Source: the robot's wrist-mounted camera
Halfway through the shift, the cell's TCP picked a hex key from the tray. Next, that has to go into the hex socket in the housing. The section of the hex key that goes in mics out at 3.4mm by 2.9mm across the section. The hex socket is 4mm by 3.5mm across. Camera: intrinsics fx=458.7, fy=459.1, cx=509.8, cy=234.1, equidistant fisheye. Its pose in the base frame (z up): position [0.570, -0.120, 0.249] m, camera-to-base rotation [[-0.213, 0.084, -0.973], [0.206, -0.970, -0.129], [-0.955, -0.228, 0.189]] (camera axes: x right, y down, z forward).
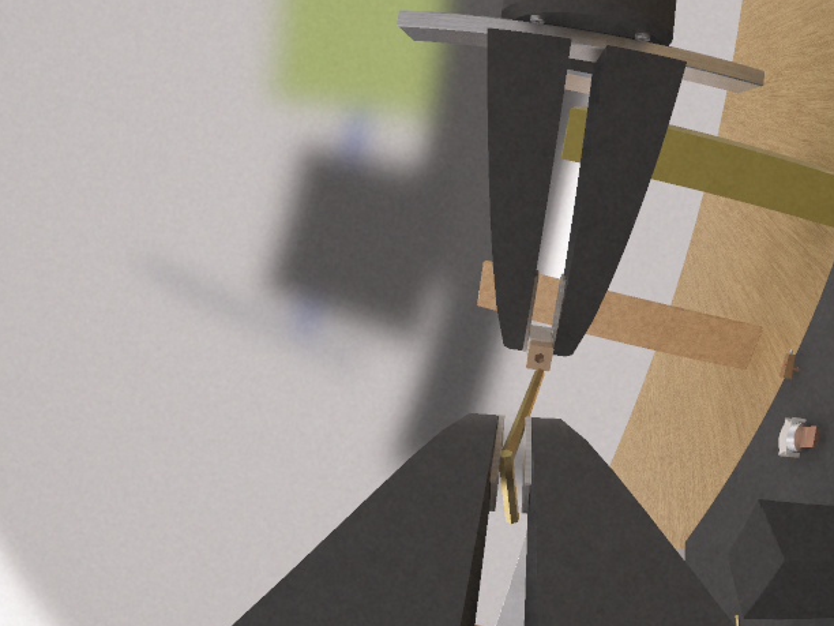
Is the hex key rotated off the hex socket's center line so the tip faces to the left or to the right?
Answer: Right
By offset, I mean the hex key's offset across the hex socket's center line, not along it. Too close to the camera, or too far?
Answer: Too far.
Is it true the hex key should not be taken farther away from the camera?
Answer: Yes
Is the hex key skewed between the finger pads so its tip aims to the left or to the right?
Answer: Right
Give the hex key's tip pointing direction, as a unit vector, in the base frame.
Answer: [-1.00, 0.01, 0.01]
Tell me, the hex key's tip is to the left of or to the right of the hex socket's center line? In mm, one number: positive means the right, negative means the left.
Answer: -0.2
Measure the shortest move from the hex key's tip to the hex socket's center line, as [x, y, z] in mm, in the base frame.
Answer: [0.0, 1.4, 0.1]
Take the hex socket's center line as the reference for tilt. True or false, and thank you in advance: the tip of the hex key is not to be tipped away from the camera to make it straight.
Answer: True
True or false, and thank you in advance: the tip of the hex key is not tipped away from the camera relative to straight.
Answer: False
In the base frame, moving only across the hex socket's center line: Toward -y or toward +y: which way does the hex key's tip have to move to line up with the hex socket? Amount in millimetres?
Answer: 1.4 mm +y
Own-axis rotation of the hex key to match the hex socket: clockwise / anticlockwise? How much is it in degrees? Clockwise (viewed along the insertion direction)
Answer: Hard to tell from this view: probably between 29° clockwise and 6° anticlockwise. I'd look again from closer, or from another side.
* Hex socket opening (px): [539, 358]
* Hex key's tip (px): [539, 372]
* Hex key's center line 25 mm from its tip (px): [526, 407]
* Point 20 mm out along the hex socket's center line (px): [540, 383]
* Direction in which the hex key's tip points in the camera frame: [0.20, -0.10, 0.97]
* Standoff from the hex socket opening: 8.8 mm
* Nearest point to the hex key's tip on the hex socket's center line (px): [540, 368]
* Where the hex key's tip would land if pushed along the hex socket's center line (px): [539, 362]
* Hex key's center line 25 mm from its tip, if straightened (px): [541, 409]
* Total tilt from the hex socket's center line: 9°
